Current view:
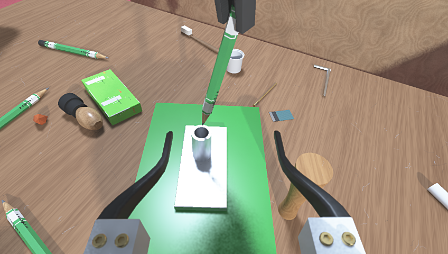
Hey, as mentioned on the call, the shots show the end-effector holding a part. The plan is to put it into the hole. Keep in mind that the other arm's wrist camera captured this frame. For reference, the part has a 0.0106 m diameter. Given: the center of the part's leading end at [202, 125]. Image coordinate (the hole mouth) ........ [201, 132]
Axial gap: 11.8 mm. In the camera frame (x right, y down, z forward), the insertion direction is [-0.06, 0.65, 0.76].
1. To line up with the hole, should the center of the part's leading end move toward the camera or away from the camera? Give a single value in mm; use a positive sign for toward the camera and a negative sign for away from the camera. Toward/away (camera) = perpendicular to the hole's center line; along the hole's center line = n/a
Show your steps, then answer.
Leading end at [202, 125], hole at [201, 132]
Gap along the axis ≈ 11.8 mm
Pushed straight in, it lands at [202, 132]
Its miss has a component of 0.2 px toward the camera
Scale that way ≈ 0.74 px/mm
Offset = 0.2 / 0.74 = 0.3 mm
Answer: -0.3

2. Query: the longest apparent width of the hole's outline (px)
15 px

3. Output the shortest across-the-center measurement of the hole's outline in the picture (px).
11 px

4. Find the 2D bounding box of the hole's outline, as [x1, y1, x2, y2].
[194, 126, 208, 138]

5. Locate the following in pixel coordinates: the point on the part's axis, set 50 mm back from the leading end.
[214, 87]

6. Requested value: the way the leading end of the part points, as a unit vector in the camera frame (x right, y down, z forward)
[-0.26, 0.65, 0.71]
